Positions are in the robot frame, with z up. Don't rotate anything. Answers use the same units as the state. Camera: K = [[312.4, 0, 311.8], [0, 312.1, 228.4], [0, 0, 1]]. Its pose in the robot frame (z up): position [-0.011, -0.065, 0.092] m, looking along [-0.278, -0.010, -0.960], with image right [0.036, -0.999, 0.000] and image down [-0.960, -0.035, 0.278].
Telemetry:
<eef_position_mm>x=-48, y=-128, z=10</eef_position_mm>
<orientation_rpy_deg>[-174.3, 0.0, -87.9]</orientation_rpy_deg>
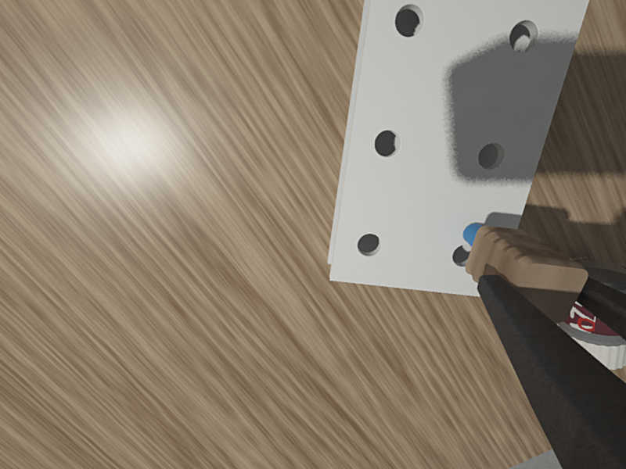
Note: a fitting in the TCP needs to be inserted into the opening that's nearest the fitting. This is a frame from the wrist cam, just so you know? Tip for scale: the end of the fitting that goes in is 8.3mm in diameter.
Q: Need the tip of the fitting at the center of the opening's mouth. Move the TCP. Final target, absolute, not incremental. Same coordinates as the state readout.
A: x=-58, y=-127, z=9
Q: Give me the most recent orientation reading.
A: [-174.3, 0.0, -87.9]
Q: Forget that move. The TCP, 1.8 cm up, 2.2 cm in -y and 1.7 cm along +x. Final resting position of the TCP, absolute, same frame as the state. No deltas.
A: x=-31, y=-150, z=28
